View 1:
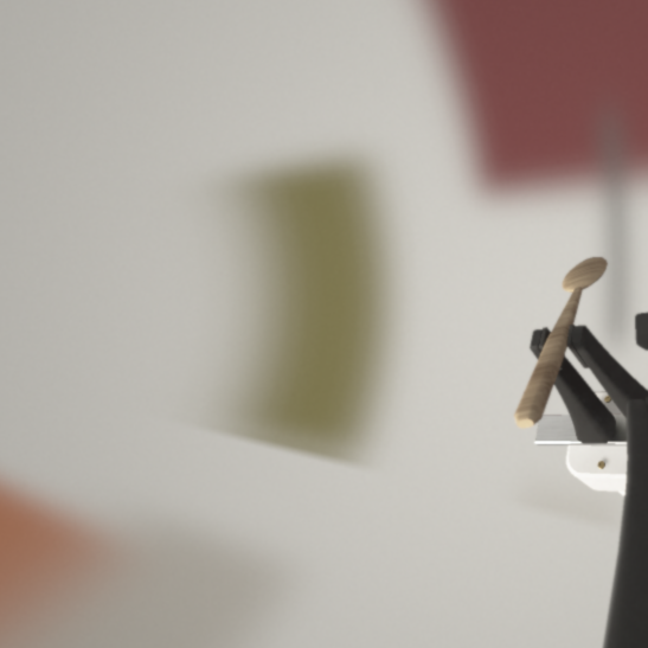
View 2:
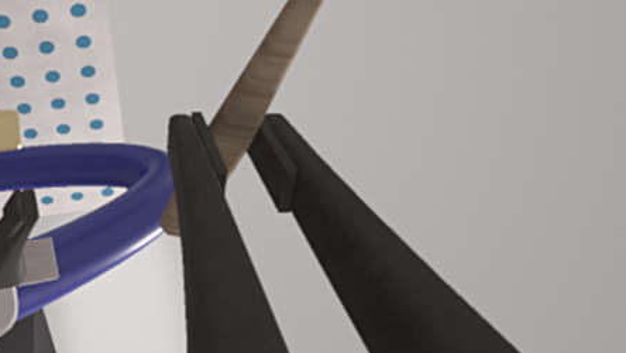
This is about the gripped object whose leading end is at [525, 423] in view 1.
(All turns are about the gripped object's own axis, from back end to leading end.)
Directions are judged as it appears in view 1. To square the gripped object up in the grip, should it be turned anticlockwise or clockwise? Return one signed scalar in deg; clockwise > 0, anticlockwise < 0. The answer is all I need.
8
